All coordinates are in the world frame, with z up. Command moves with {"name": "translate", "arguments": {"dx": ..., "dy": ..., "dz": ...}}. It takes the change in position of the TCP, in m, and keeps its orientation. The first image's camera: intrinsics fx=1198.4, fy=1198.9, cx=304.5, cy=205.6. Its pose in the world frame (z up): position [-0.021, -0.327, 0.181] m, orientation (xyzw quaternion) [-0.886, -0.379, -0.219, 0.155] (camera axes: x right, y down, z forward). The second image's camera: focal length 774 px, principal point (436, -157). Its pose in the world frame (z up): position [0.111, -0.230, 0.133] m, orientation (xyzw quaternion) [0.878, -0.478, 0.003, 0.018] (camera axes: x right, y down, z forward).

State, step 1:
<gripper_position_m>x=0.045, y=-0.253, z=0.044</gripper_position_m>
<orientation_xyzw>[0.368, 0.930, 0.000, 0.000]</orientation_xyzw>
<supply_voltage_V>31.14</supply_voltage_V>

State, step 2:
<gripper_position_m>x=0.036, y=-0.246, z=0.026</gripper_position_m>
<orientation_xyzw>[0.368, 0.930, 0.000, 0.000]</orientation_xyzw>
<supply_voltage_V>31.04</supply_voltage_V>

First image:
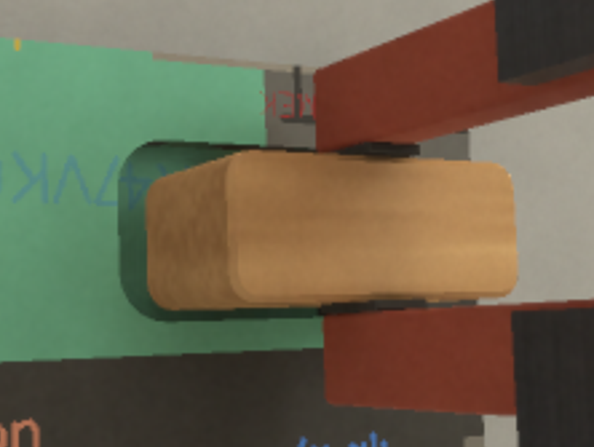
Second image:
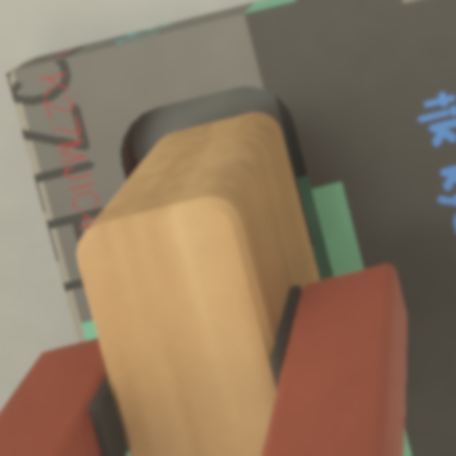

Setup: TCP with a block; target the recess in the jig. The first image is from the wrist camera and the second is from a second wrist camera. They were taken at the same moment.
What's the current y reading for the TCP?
-0.246 m
